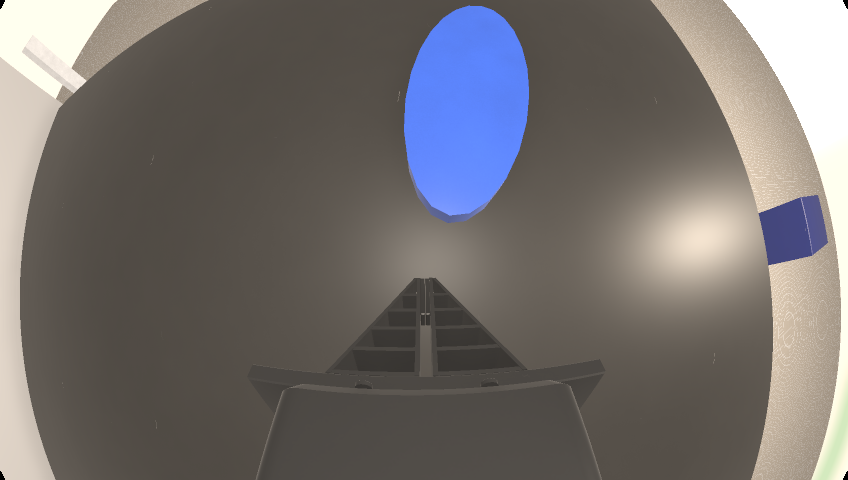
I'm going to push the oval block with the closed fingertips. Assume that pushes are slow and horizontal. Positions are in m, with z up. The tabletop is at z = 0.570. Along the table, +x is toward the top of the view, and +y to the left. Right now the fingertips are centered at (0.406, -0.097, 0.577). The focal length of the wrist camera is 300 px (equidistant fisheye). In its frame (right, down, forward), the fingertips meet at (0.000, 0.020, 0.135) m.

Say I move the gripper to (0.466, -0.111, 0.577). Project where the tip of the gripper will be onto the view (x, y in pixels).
(453, 163)

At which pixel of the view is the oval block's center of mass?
(469, 88)

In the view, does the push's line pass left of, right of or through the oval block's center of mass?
Through it

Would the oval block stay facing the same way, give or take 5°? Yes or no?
Yes
